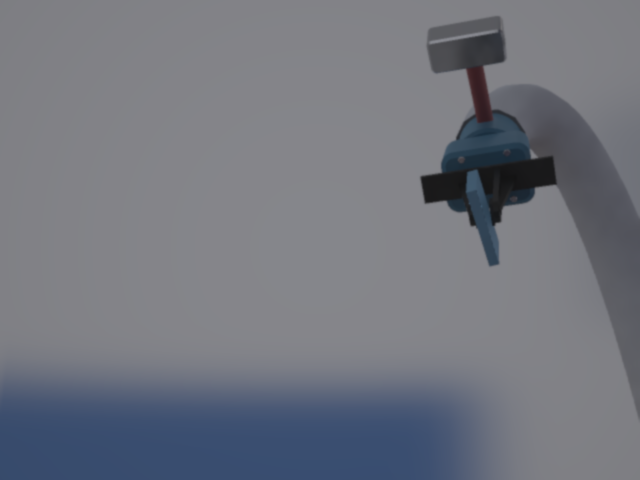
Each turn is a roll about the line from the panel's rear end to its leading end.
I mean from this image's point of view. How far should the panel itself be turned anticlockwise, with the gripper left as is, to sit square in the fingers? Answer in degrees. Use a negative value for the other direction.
-7
